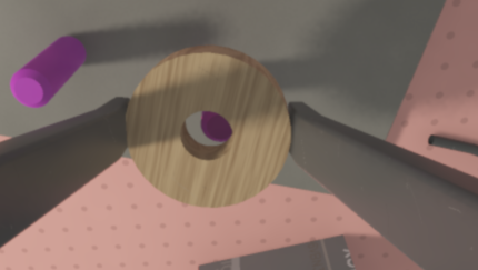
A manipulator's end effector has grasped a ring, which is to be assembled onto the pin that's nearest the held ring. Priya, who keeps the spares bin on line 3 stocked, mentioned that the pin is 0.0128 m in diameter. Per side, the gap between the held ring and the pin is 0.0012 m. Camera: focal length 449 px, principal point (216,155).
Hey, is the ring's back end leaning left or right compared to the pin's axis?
left
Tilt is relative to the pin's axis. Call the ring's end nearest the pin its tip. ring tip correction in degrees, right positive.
-3.9
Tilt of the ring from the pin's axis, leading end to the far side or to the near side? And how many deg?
far side, 4.2°
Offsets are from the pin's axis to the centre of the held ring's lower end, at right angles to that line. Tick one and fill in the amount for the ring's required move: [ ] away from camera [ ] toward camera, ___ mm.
Away from camera, 3 mm
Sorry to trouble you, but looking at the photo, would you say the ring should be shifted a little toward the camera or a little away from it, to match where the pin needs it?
away
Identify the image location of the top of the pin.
(220,127)
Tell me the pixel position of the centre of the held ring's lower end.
(210,123)
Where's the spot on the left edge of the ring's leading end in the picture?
(134,116)
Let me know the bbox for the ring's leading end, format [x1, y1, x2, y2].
[134, 45, 288, 190]
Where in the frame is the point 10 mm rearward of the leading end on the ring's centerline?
(206,135)
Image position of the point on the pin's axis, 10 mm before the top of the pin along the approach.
(219,141)
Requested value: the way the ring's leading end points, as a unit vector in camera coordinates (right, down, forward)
[0.09, -0.42, 0.90]
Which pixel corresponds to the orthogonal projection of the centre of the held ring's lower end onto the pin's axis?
(220,132)
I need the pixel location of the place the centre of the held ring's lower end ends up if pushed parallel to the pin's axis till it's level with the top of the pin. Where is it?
(210,117)
